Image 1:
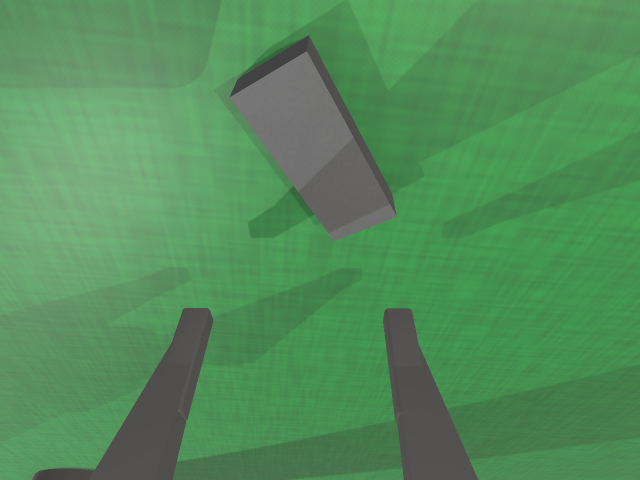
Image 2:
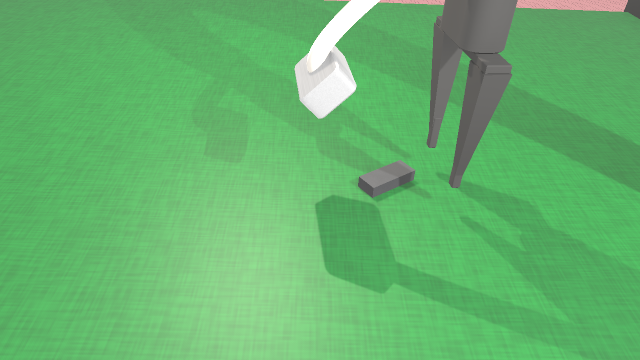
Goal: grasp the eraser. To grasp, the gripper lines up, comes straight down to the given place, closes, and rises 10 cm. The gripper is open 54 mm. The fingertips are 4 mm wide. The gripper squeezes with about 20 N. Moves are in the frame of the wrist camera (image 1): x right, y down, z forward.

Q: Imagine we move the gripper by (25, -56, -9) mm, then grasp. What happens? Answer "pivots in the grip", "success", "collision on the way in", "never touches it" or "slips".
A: collision on the way in

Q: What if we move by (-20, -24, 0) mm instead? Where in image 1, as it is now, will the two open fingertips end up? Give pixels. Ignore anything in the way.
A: (149, 236) and (320, 236)

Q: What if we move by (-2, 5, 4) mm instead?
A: (208, 328) and (374, 328)

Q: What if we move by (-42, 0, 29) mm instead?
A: (126, 299) and (263, 300)
